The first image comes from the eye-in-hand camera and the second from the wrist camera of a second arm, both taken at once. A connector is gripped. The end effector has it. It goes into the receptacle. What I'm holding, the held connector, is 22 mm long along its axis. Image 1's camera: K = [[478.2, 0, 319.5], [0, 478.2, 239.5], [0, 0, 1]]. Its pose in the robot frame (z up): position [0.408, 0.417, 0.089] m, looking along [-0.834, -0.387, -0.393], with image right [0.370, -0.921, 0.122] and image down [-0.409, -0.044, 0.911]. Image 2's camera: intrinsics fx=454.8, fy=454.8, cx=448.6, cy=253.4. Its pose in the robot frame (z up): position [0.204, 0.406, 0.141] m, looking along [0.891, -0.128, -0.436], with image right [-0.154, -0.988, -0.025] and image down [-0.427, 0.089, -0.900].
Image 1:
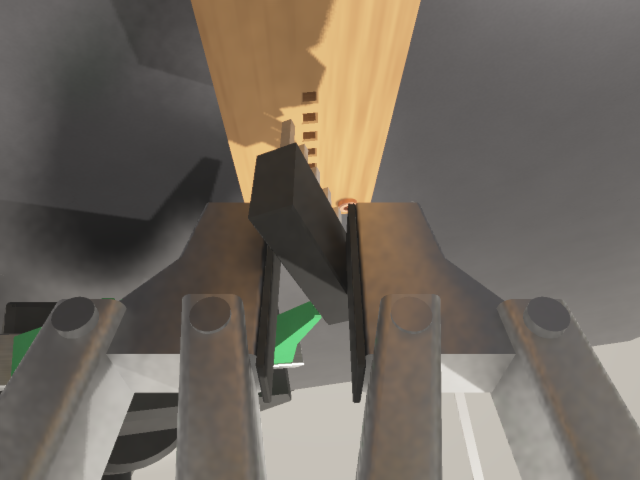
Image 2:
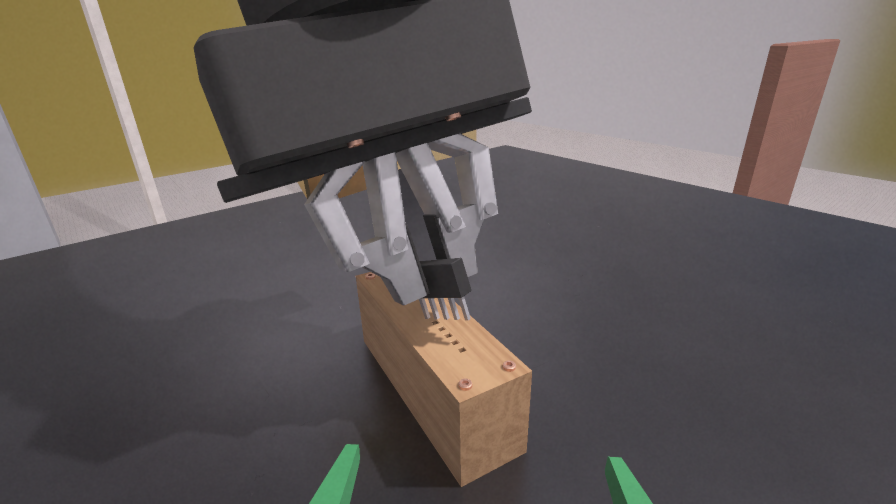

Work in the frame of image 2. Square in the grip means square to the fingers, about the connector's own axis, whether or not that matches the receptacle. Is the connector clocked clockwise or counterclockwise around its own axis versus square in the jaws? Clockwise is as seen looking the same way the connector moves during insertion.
Counterclockwise
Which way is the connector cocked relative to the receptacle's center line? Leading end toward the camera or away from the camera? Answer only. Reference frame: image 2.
Toward
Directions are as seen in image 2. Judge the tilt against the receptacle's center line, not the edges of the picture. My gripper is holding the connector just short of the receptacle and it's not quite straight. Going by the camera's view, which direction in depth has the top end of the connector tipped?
Away from the camera
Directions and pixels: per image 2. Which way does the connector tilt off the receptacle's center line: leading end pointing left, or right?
Right
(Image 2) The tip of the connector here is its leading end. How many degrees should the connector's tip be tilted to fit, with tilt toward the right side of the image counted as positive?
-15°
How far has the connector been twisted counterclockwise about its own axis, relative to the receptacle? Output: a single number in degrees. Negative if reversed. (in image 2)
23
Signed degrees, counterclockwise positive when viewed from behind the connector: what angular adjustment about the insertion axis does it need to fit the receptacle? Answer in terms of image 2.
-23
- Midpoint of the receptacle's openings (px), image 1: (309, 136)
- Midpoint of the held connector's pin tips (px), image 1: (314, 170)
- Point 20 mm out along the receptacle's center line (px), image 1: (323, 239)
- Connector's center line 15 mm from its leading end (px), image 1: (313, 235)
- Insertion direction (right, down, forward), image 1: [-0.12, -0.91, 0.39]
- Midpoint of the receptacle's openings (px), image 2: (447, 335)
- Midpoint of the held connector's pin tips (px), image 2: (447, 318)
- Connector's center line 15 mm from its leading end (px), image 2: (435, 281)
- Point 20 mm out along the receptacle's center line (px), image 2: (446, 289)
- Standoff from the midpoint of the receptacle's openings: 7.3 mm
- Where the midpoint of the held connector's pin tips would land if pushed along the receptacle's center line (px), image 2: (447, 334)
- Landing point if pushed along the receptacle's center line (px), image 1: (309, 135)
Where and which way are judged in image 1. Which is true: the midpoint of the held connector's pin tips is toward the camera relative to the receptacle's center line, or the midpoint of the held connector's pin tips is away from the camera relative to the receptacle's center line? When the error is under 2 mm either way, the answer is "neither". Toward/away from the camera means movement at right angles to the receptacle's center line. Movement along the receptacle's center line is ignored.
neither
